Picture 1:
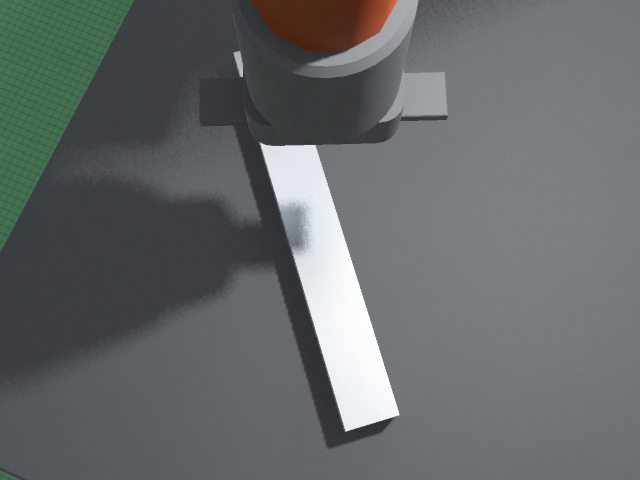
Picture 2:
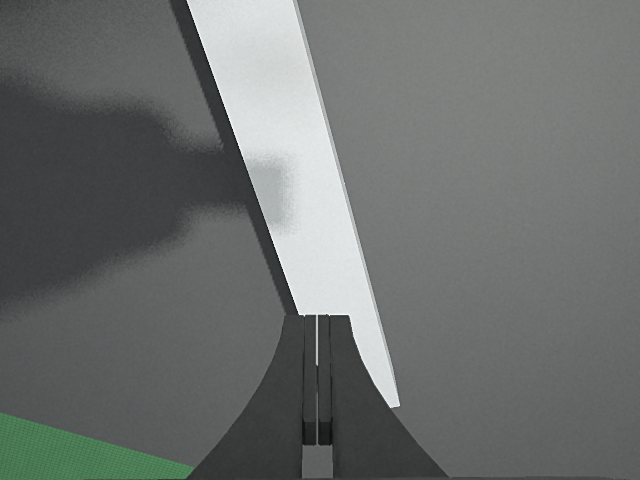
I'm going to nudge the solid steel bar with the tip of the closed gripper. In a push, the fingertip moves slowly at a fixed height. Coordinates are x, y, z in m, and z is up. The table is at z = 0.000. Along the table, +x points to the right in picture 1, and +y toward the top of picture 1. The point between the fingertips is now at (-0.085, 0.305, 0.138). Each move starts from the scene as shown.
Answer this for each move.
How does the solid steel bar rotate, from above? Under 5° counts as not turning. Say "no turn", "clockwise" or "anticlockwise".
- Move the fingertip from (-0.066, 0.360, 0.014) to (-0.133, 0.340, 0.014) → anticlockwise
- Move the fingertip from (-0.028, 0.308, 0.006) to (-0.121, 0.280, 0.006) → anticlockwise
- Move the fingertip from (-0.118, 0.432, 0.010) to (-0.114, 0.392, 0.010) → no turn
